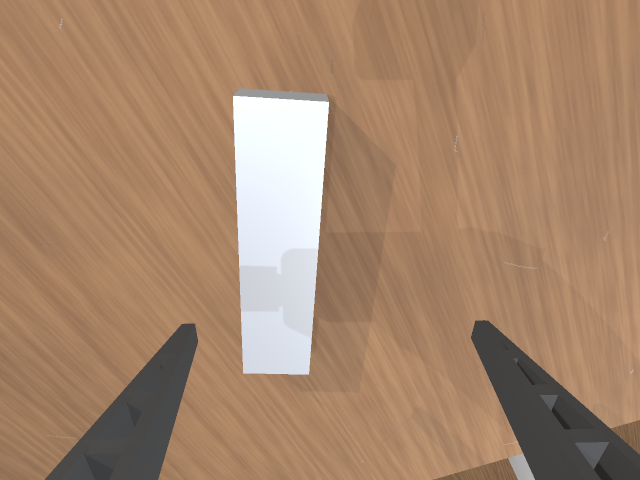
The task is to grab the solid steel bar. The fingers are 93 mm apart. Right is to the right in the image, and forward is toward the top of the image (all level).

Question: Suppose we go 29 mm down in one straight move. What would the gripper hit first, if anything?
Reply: Nothing
